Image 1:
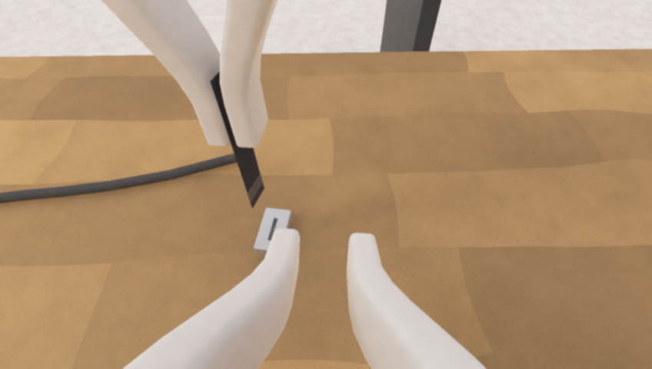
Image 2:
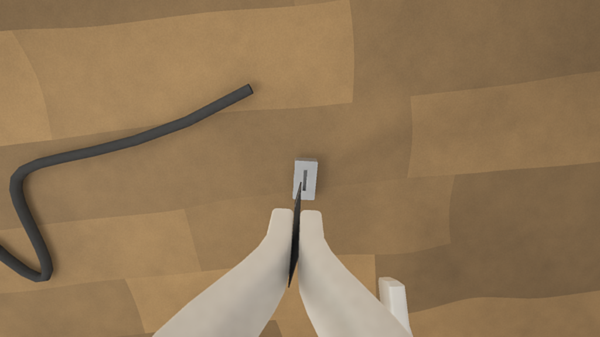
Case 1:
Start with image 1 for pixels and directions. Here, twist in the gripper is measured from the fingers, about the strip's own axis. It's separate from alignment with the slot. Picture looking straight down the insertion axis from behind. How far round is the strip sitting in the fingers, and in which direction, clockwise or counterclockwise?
11.4° clockwise
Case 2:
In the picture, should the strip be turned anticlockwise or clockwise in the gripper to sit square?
anticlockwise
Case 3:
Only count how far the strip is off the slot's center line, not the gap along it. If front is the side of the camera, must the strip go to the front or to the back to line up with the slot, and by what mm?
To the front, 3.3 mm.
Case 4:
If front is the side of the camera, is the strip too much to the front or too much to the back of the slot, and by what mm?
Too much to the back, 3.3 mm.
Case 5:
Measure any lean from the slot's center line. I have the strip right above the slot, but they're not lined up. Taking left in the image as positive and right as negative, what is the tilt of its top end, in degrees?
2.3°
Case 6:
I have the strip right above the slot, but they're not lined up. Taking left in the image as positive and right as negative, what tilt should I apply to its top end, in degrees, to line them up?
-2.3°
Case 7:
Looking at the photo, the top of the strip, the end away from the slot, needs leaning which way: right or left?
right
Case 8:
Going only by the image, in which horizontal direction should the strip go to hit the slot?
Rightward
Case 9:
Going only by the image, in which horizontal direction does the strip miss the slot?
Leftward
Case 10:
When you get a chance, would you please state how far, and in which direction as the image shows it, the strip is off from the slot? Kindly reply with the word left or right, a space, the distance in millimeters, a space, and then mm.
left 3.4 mm
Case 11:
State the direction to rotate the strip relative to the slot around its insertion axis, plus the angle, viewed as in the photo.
counterclockwise, 10.8°
